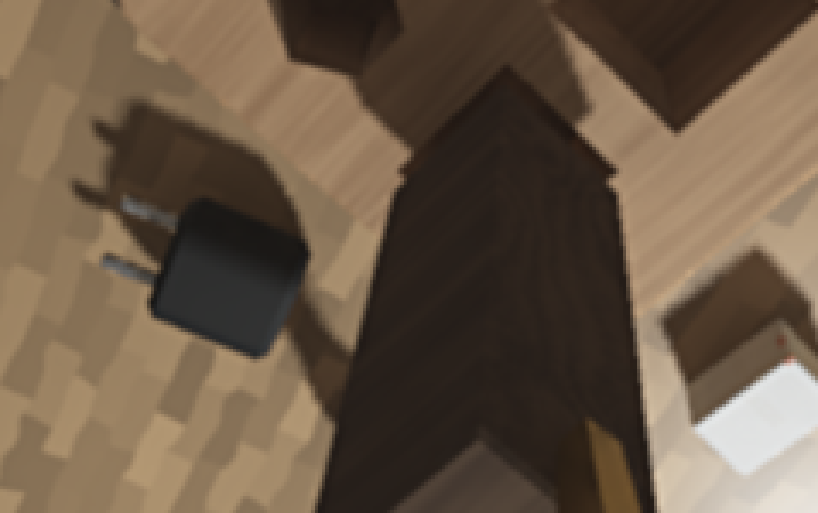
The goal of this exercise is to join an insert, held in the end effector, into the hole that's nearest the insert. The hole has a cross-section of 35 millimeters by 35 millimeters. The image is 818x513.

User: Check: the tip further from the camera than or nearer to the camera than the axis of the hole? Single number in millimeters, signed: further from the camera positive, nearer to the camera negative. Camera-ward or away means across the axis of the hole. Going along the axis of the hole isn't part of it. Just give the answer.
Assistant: 0.2
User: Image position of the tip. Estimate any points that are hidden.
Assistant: (505, 190)
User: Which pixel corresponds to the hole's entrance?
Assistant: (507, 171)
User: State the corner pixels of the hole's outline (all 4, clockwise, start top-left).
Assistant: (395, 170), (506, 62), (620, 171), (507, 270)
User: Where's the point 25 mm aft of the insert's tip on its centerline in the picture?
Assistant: (502, 241)
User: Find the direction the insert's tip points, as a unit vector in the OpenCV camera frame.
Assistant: [0.05, -0.49, 0.87]
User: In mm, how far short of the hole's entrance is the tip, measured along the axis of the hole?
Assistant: 9.9 mm
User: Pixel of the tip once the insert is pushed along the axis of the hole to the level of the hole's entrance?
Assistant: (506, 171)
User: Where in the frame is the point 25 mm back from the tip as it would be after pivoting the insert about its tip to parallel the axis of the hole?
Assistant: (502, 241)
